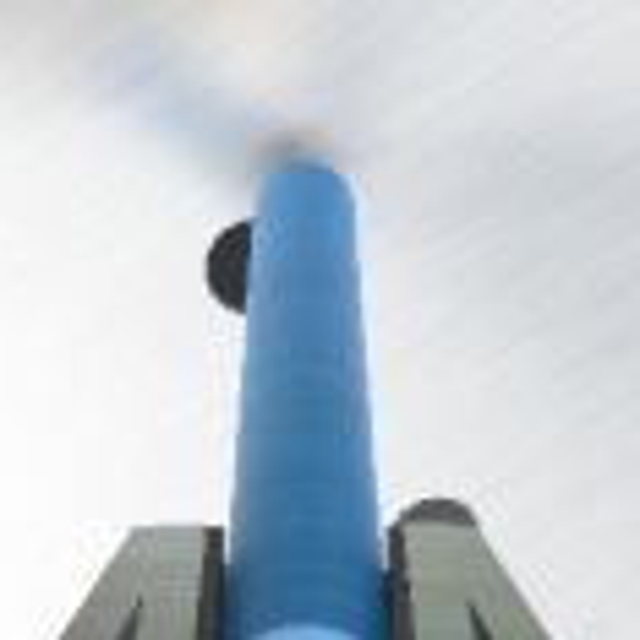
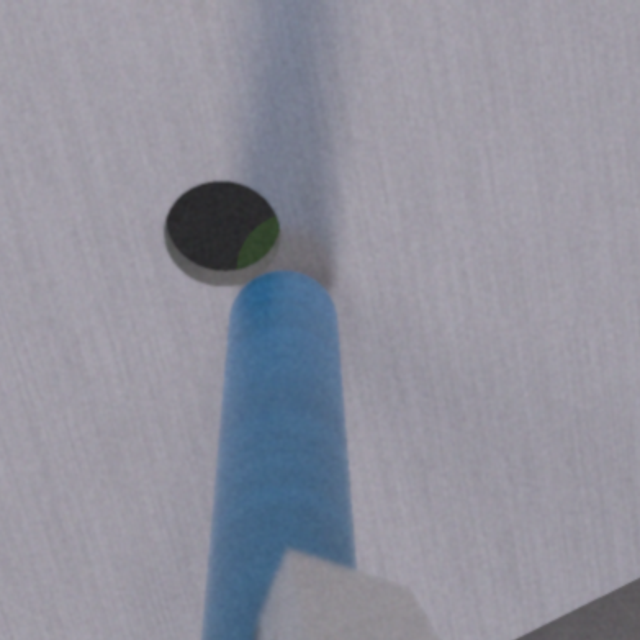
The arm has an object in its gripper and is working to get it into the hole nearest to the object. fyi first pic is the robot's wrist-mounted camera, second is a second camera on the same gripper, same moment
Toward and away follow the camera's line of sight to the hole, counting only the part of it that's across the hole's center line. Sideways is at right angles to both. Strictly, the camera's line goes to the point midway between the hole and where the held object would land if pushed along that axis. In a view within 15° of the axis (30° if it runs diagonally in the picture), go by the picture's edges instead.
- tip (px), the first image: (304, 210)
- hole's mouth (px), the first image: (256, 268)
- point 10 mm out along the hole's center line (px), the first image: (271, 300)
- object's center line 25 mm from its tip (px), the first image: (304, 308)
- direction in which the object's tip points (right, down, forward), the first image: [0.00, -0.40, 0.92]
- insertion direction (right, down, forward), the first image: [-0.16, -0.35, 0.92]
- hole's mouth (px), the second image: (222, 234)
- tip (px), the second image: (283, 322)
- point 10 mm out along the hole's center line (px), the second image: (217, 286)
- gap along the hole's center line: 5.0 mm
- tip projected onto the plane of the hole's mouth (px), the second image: (283, 296)
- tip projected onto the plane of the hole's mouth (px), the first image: (296, 196)

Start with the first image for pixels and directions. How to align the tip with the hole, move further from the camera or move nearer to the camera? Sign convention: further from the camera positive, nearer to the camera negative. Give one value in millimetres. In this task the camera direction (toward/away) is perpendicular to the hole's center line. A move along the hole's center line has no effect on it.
4.9

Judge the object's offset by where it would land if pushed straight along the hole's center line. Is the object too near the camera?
Yes

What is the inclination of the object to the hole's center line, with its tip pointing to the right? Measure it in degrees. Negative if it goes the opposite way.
10

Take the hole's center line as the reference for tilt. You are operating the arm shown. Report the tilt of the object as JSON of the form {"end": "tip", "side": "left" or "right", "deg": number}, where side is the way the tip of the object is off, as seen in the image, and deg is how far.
{"end": "tip", "side": "right", "deg": 10}

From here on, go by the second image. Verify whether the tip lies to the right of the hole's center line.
yes

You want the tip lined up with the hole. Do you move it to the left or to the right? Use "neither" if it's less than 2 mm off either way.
left
